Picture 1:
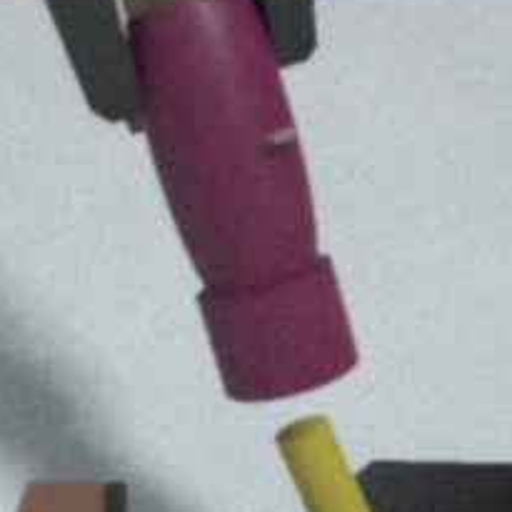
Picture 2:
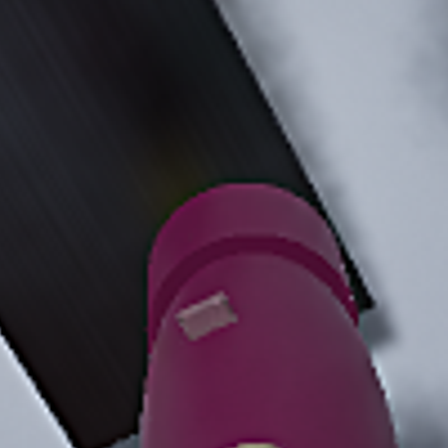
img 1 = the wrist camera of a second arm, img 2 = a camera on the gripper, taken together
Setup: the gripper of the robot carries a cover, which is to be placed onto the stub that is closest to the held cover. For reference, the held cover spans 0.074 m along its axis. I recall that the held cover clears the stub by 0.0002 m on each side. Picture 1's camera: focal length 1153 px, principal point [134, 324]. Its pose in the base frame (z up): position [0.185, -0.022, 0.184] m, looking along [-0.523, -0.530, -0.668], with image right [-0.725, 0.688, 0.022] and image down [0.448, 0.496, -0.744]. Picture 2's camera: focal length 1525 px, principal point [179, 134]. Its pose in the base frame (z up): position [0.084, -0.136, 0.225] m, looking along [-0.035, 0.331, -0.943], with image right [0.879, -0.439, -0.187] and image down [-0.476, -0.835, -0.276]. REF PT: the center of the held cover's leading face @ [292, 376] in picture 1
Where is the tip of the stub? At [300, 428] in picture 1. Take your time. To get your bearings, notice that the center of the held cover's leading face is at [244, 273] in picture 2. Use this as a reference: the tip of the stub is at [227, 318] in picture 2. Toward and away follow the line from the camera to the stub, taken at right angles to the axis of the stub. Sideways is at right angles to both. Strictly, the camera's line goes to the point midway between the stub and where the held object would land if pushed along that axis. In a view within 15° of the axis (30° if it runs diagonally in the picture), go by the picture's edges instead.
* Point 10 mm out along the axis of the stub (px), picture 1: [277, 375]
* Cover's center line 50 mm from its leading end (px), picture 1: [199, 60]
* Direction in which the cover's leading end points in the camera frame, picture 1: [0.30, 0.93, 0.20]
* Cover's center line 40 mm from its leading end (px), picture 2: [268, 447]
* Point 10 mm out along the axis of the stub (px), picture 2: [241, 355]
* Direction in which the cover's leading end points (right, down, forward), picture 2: [-0.01, -0.29, 0.96]
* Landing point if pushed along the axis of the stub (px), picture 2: [227, 233]
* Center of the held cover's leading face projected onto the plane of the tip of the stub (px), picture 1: [321, 443]
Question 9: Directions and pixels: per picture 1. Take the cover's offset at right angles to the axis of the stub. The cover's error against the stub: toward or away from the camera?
Toward
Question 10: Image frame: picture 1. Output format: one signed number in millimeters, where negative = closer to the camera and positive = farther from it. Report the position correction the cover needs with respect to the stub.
11
